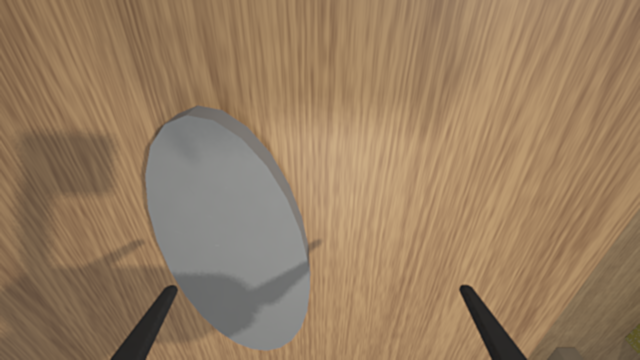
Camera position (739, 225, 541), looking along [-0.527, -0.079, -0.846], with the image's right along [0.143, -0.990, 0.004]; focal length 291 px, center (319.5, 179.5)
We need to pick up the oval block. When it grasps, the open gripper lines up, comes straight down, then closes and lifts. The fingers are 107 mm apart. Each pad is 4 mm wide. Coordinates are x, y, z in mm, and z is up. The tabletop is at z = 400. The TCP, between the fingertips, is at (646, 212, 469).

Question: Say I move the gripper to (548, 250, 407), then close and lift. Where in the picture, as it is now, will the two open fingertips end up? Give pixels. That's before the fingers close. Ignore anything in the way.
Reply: (174, 298) and (321, 298)

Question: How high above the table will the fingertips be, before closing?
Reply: 7 mm

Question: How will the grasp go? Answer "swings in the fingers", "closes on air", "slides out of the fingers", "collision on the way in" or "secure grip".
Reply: secure grip

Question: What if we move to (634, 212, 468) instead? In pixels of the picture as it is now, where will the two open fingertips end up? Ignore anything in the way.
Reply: (182, 305) and (445, 304)

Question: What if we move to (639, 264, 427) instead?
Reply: (105, 216) and (319, 216)
